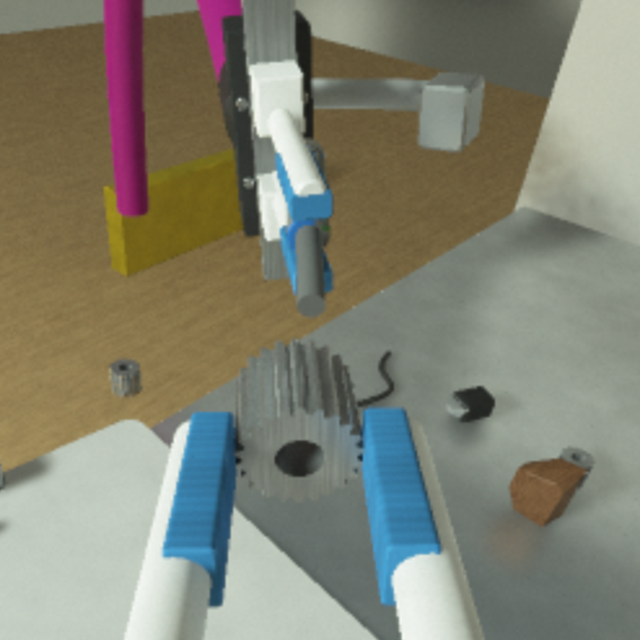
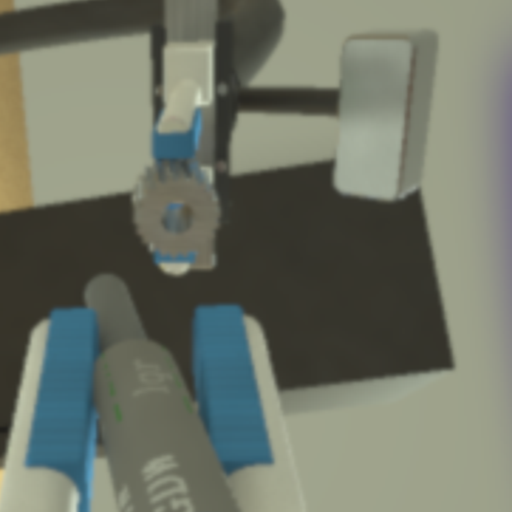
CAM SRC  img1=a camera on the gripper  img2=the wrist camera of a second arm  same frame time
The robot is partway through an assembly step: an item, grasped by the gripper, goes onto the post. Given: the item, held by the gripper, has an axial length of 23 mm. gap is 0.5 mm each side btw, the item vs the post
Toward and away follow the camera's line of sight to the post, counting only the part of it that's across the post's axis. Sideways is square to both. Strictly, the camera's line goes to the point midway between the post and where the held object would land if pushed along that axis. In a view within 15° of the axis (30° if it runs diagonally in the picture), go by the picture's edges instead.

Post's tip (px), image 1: (311, 306)
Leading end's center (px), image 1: (294, 388)
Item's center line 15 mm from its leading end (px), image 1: (297, 431)
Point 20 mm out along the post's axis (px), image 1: (313, 349)
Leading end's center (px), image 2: (177, 218)
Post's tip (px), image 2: (105, 293)
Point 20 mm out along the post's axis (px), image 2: (95, 262)
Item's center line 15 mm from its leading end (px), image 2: (174, 202)
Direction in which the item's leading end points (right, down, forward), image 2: [0.01, 0.54, -0.84]
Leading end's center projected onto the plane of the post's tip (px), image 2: (238, 302)
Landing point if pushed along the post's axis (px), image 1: (291, 221)

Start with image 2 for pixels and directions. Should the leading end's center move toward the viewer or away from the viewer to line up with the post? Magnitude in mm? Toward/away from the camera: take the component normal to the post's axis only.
17.8 mm toward

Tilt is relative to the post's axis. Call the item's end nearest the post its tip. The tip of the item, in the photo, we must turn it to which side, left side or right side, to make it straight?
right

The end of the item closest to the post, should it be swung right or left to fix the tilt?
It should be swung right.
